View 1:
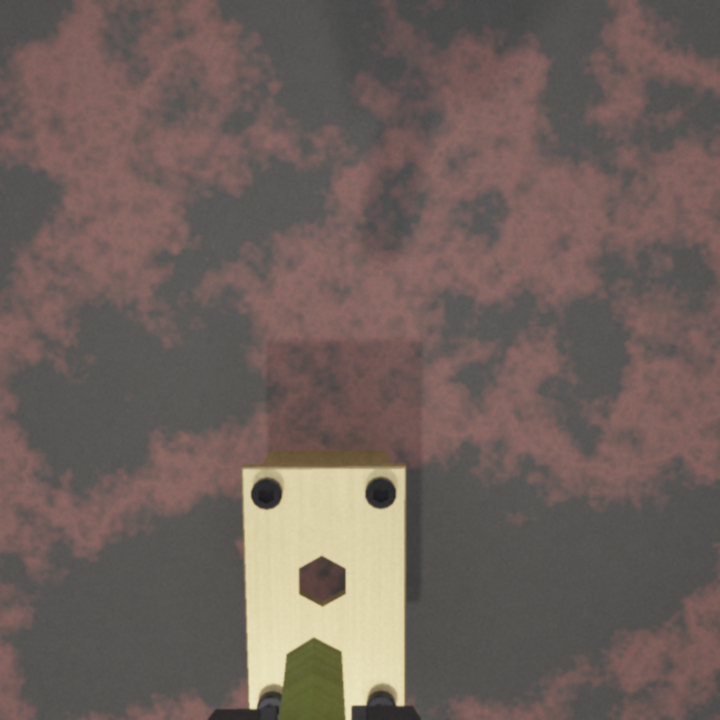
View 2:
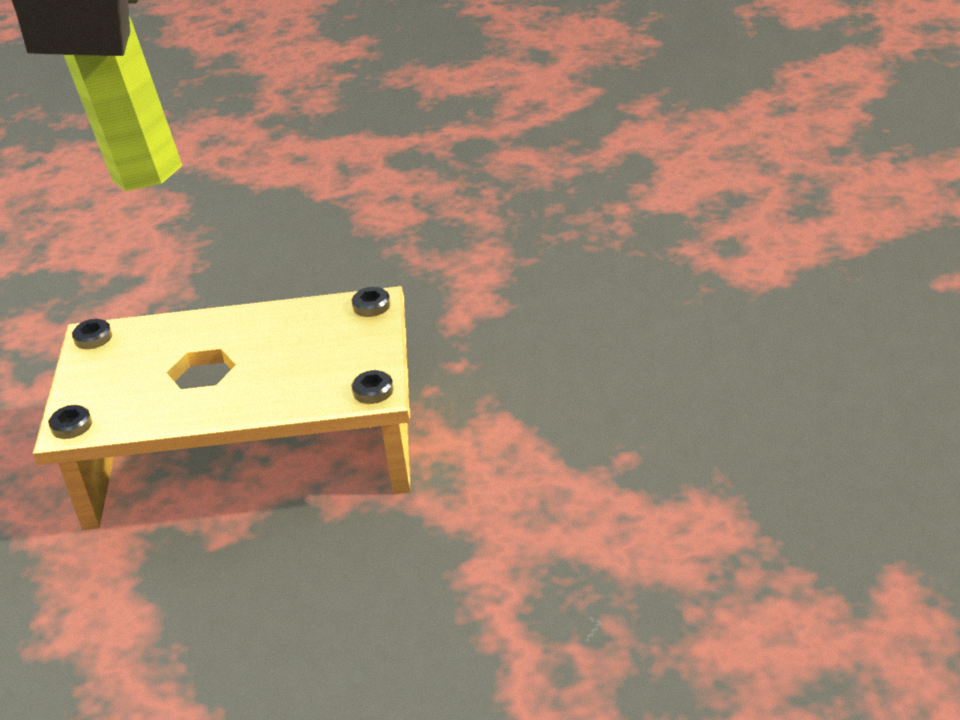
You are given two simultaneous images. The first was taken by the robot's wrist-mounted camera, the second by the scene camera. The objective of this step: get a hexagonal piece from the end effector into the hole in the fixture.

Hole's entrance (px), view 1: (322,581)
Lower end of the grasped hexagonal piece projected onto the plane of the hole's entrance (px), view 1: (324,579)

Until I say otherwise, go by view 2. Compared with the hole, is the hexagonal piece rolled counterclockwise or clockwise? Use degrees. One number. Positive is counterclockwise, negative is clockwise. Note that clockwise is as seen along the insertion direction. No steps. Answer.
1

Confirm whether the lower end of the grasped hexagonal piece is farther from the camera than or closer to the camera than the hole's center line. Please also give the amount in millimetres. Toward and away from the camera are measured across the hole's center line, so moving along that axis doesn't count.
1 mm farther

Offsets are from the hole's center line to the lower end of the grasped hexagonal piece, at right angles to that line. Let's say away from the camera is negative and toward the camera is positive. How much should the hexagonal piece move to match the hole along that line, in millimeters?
+1 mm
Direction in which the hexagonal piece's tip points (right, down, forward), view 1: [-0.05, -0.05, 1.00]
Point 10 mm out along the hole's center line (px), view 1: (319,601)
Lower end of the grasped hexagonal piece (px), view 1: (314,668)
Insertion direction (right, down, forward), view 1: [0.00, -0.15, 0.99]
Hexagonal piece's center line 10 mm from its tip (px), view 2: (125,114)
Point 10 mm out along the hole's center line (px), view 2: (188,321)
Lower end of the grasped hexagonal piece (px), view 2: (147,173)
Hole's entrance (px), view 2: (201,368)
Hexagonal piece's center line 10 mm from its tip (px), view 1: (314,694)

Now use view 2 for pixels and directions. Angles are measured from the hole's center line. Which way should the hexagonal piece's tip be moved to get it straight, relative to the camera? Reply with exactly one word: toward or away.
away

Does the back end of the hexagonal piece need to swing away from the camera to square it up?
No
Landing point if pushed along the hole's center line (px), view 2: (198,366)

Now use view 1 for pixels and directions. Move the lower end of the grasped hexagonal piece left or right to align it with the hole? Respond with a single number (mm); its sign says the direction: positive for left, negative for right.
1

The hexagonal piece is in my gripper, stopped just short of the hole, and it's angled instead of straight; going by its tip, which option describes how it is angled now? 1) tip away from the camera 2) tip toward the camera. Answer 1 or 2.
1
